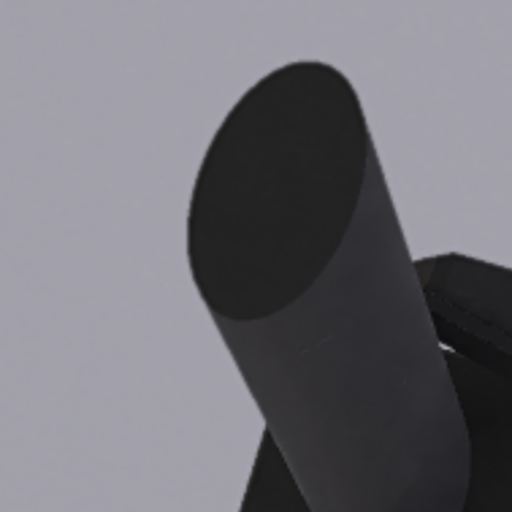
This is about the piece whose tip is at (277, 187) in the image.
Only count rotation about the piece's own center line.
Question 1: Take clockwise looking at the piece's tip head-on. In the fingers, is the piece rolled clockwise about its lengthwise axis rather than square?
no

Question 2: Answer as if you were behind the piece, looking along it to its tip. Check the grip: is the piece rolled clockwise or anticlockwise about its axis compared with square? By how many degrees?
9.3° clockwise

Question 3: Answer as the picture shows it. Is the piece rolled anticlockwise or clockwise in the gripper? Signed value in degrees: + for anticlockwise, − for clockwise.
+9.3

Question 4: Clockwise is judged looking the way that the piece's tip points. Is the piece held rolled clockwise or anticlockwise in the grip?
clockwise
